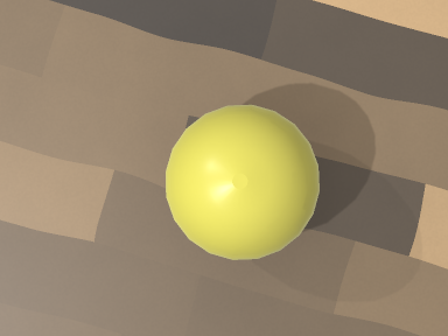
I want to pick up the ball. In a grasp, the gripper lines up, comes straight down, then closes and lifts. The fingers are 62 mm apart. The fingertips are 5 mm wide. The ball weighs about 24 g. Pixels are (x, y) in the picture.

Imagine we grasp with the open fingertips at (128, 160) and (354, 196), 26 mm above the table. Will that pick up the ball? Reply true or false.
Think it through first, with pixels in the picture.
Way in: clear.
The fingers overlap it by 17 mm from their tips.
Width at the pads: 40 mm
Once gripped, the pads press on it about 10° from head-on.
Weight: about 24 g
Center of mass: (242, 181), 1 mm horizontally from the middle of where it's gripped
The pads can hold that.
Answer: true
